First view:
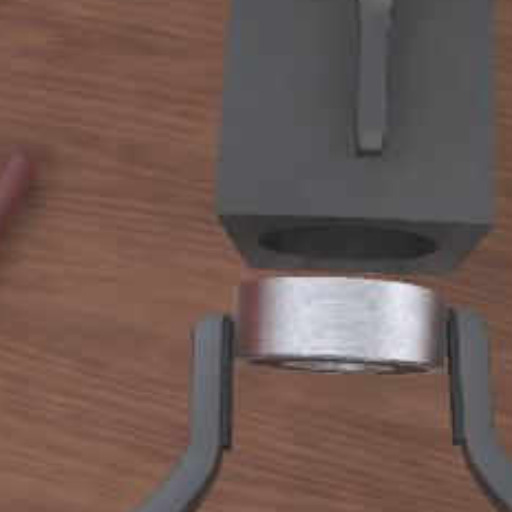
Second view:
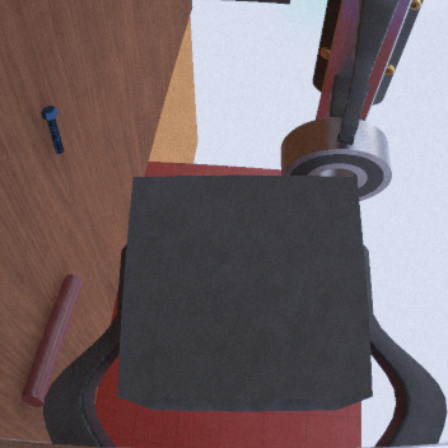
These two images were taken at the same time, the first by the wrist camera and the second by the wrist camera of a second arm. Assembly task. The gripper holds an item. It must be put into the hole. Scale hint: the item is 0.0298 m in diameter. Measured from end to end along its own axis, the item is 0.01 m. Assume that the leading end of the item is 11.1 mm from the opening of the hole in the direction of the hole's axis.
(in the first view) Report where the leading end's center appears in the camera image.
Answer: (341, 295)

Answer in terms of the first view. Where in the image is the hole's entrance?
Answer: (347, 244)

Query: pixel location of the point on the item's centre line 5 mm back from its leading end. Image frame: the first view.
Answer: (339, 331)

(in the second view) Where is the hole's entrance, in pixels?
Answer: (260, 215)

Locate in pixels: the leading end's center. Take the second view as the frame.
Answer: (336, 179)

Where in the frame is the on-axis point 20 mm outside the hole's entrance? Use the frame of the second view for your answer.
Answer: (259, 149)

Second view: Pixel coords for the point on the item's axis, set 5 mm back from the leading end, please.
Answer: (335, 163)

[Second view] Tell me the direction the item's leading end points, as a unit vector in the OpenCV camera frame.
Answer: [-0.02, 0.95, -0.32]

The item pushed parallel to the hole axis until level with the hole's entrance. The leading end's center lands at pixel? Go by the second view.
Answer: (339, 217)

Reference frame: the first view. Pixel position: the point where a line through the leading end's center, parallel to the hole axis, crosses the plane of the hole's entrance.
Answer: (344, 217)

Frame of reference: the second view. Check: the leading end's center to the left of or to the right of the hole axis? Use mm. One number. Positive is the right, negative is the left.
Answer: 20.4

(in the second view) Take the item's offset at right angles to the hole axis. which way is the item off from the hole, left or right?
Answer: right

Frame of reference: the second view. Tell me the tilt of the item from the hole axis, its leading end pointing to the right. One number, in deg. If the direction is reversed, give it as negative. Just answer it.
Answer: -1

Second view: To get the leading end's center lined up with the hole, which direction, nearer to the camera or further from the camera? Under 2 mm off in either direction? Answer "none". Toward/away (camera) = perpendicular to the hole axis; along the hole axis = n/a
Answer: nearer

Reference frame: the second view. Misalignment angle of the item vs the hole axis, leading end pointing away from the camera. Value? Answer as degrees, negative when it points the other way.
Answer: -1

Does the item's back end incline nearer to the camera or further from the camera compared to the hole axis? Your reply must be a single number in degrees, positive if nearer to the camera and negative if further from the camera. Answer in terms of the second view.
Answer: -1

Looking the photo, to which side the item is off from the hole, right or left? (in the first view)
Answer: Left

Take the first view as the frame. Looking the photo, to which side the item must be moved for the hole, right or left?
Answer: Right

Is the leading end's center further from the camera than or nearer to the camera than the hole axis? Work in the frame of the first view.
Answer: nearer
